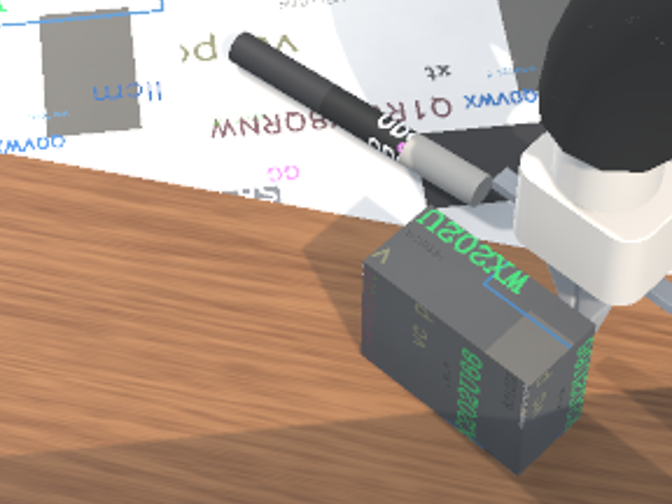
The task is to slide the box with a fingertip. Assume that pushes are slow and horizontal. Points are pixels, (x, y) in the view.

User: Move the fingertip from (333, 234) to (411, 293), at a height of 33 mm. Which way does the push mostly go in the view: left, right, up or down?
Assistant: right

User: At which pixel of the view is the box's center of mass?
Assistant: (473, 340)

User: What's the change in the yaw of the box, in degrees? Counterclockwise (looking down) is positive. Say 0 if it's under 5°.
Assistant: 0
